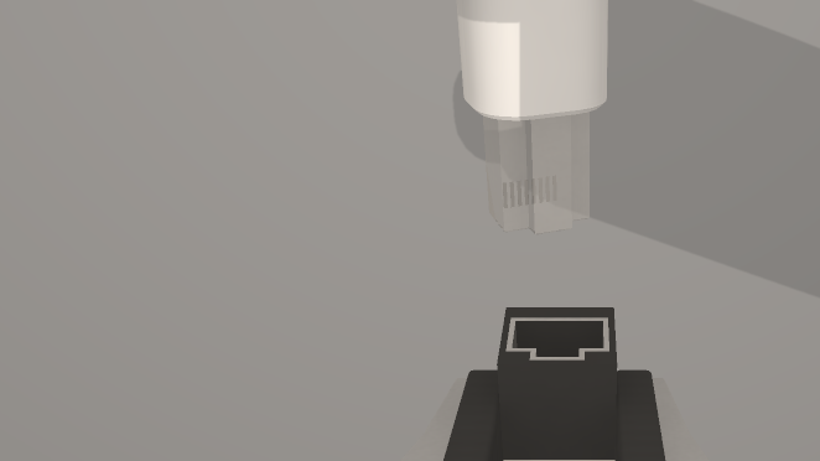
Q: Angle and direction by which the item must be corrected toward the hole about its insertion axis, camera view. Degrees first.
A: 22° clockwise
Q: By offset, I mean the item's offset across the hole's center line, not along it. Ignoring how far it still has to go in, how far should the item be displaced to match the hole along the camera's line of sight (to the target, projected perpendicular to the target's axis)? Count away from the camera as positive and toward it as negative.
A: -3.4 mm
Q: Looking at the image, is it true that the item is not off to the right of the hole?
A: Yes
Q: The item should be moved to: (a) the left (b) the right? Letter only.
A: b
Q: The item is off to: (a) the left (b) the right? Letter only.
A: a
